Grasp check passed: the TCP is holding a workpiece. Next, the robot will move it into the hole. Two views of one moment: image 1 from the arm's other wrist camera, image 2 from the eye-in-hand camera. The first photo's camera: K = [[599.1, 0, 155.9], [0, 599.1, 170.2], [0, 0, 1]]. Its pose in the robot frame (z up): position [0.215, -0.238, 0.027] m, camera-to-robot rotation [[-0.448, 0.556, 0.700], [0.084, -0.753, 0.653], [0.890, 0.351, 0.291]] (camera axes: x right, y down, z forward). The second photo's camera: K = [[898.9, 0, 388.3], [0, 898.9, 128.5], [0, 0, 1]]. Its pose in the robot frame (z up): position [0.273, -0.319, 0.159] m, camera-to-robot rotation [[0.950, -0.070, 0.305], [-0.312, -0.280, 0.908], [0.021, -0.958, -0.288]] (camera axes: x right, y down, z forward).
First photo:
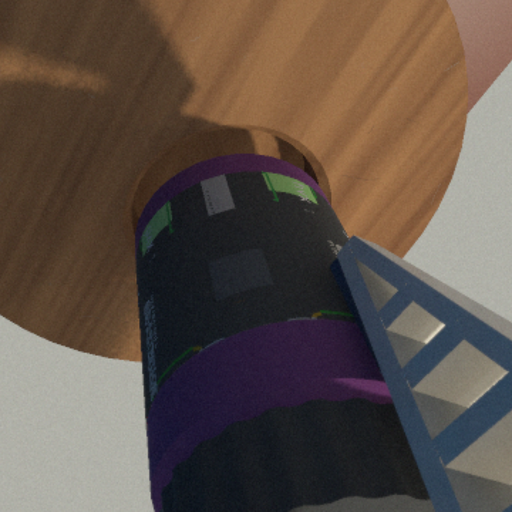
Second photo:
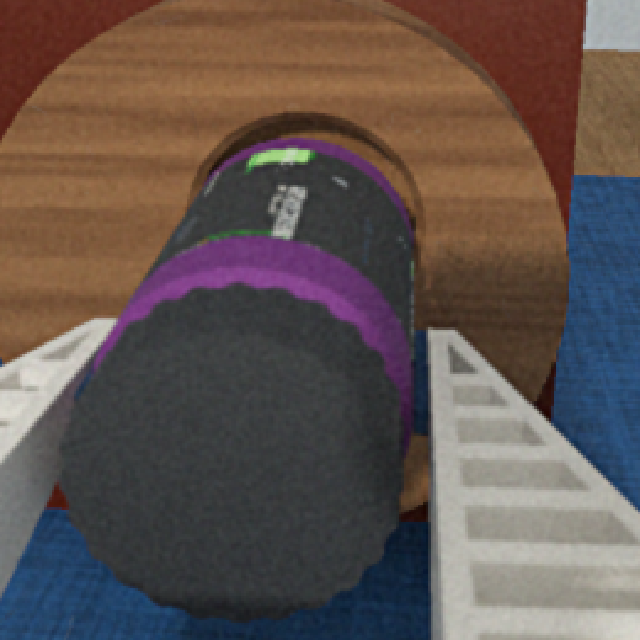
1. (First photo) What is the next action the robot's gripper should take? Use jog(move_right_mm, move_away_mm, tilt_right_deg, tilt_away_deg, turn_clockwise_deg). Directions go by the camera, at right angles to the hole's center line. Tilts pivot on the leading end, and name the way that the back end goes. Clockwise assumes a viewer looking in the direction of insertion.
jog(0.1, 0.2, 0, 0, 0)
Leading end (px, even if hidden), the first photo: (231, 233)
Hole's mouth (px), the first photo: (227, 217)
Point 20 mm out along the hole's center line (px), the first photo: (244, 275)
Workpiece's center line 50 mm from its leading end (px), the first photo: (290, 434)
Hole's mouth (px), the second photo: (305, 227)
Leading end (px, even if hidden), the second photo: (301, 241)
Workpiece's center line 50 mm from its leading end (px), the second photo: (259, 384)
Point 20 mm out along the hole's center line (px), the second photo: (292, 270)
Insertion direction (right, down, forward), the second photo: [0.03, -0.29, 0.96]
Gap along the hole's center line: 6.4 mm
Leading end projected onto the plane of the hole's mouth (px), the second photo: (305, 228)
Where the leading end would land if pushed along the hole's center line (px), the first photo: (227, 217)
